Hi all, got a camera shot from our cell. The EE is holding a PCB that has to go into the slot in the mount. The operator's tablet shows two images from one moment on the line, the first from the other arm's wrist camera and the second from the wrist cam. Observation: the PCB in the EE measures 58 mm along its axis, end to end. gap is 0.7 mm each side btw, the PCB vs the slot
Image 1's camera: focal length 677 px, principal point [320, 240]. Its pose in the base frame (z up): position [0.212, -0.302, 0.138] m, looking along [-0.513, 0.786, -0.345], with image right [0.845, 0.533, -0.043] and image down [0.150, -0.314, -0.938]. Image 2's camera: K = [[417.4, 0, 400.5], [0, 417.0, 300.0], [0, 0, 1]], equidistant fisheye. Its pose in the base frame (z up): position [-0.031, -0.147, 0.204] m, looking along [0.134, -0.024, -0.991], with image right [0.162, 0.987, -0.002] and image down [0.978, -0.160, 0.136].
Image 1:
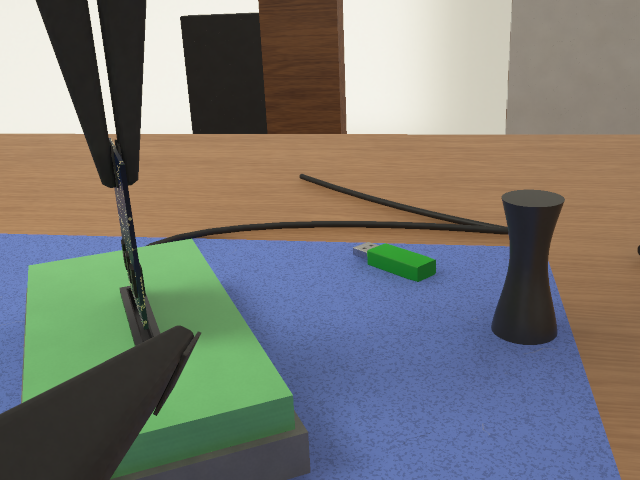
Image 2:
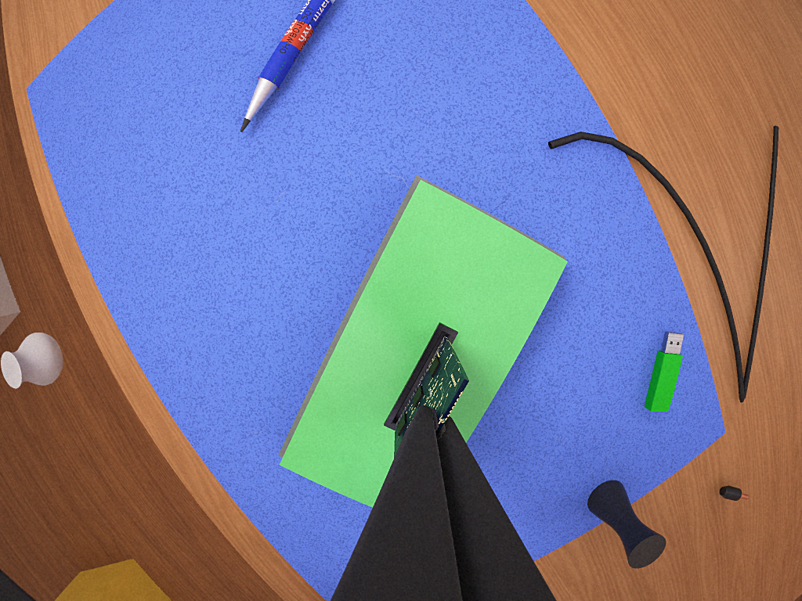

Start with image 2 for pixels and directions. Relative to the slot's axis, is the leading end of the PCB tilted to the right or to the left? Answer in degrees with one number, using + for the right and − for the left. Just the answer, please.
0
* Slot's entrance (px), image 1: [139, 312]
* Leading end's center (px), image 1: [138, 303]
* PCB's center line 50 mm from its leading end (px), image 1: [118, 171]
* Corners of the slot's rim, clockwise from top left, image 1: [127, 289], [135, 287], [152, 339], [143, 341]
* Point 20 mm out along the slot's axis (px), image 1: [131, 262]
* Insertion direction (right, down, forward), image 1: [0.04, 0.94, 0.34]
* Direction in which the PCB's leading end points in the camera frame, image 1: [0.04, 0.94, 0.34]
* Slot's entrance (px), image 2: [420, 380]
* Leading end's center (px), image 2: [420, 382]
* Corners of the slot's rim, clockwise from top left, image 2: [442, 332], [448, 335], [398, 425], [392, 423]
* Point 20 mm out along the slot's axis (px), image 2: [422, 397]
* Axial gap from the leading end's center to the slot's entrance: 3 mm
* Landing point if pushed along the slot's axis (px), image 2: [420, 380]
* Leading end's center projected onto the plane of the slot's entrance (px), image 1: [139, 311]
